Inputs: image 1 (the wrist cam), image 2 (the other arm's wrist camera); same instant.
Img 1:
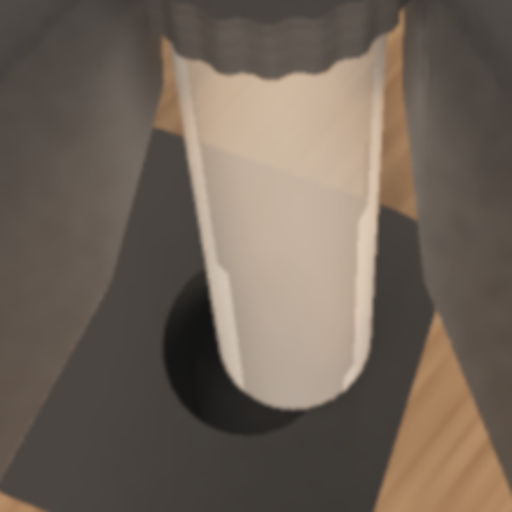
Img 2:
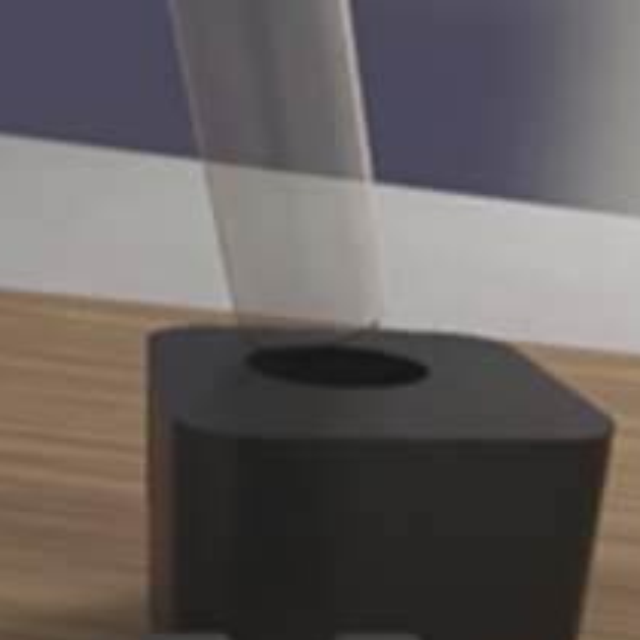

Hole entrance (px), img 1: (249, 341)
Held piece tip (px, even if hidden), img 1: (295, 336)
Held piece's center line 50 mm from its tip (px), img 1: (280, 74)
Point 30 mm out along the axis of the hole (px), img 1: (223, 289)
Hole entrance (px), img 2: (337, 365)
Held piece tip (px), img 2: (314, 326)
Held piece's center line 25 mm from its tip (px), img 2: (270, 70)
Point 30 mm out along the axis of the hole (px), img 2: (358, 43)
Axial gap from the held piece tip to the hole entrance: 2.9 mm
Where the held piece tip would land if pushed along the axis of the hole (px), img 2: (312, 354)
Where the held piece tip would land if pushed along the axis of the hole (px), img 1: (296, 340)
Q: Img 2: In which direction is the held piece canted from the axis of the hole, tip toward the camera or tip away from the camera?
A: Away
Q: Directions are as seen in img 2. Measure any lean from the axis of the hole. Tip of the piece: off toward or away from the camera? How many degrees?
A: Away, 6.8°
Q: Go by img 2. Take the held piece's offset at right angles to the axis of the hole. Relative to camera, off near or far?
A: Far
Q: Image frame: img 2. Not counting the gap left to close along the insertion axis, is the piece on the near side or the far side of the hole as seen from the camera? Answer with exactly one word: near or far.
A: far
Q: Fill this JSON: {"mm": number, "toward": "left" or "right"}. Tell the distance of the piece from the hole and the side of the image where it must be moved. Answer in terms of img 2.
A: {"mm": 2.7, "toward": "right"}
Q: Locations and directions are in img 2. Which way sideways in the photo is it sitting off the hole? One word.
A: left
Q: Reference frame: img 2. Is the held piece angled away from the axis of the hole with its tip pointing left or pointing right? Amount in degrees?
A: Right, 12.9 deg
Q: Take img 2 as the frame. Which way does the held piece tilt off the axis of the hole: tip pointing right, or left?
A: Right
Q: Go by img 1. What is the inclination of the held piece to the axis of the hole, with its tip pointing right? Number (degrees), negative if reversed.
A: -1.0
